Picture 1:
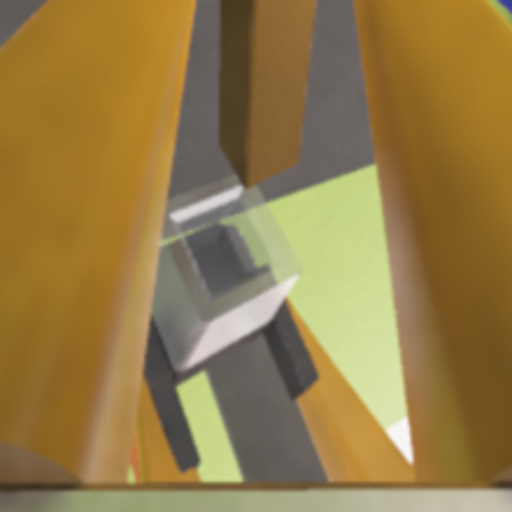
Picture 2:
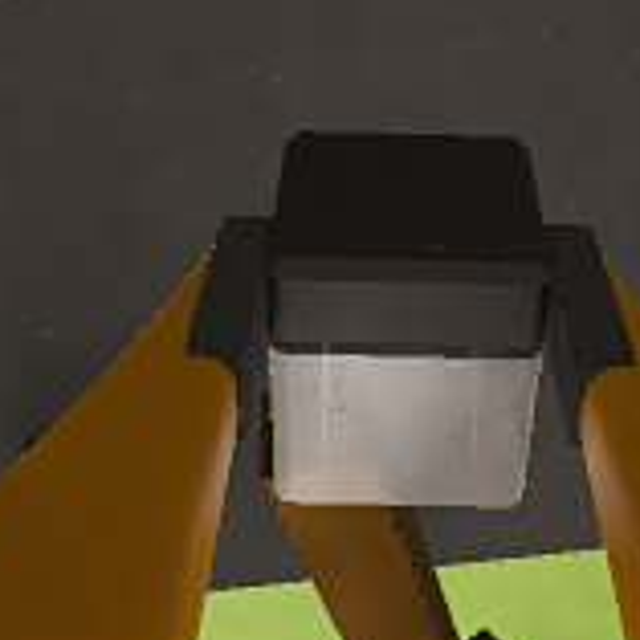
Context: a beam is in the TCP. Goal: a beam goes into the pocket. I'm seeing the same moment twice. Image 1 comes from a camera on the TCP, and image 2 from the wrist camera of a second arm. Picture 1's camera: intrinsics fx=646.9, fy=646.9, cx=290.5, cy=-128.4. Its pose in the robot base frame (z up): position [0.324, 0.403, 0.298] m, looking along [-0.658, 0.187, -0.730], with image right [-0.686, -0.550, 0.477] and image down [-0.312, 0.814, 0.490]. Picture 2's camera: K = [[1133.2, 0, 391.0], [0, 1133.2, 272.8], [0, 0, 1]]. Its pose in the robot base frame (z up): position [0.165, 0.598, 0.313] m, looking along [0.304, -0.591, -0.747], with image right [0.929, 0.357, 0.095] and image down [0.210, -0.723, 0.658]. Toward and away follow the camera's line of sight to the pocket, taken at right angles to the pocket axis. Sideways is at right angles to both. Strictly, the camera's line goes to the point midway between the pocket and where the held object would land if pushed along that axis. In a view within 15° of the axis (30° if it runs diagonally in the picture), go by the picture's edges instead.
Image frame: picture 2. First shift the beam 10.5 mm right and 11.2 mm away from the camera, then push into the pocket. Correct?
Not yet. That move goes the wrong way. Swing the beam's rear end 14 degrees left and 9 degrees towards the camera, pivoting on its tip. Twist it 3 degrees counterclockwise, as seen from its rear end. Move the beam 10.5 mm right and 11.2 mm towards the camera. Then slide it straight in.
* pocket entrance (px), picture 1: (227, 238)
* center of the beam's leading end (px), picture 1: (258, 151)
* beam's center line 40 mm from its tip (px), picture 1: (265, 27)
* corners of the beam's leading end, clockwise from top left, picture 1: (216, 140), (270, 117), (300, 163), (244, 190)
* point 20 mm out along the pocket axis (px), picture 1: (255, 186)
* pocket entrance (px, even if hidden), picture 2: (398, 418)
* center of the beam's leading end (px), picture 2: (314, 424)
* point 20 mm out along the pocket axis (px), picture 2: (393, 532)
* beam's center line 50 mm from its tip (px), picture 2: (393, 610)
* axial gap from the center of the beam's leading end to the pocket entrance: 11.9 mm
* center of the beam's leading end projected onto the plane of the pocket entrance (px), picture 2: (313, 355)
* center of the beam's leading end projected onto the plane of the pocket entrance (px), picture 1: (243, 181)
